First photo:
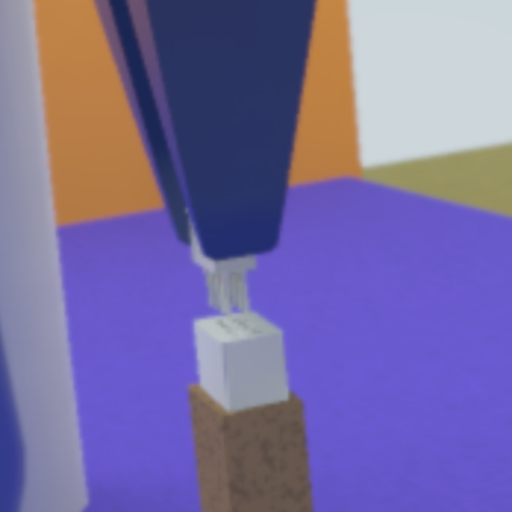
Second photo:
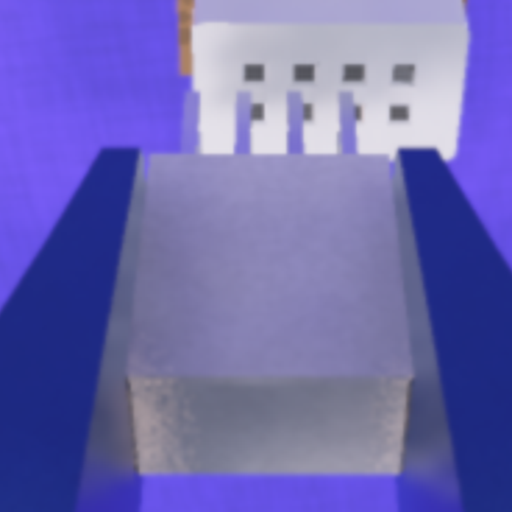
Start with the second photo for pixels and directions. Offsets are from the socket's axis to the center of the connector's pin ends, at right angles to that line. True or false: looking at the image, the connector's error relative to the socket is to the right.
False
